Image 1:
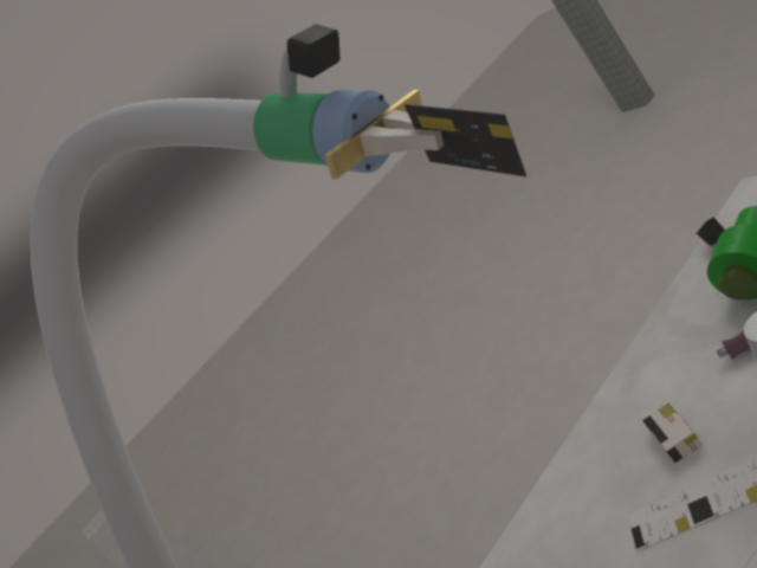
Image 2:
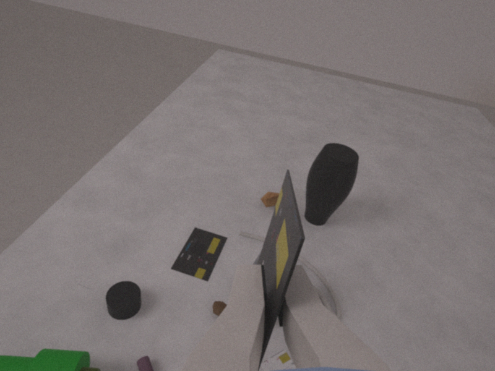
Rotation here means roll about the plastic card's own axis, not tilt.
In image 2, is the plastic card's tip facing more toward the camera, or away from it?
away
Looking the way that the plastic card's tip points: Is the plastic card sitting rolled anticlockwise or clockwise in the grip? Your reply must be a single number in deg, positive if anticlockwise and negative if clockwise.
-15
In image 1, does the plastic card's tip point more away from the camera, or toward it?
toward
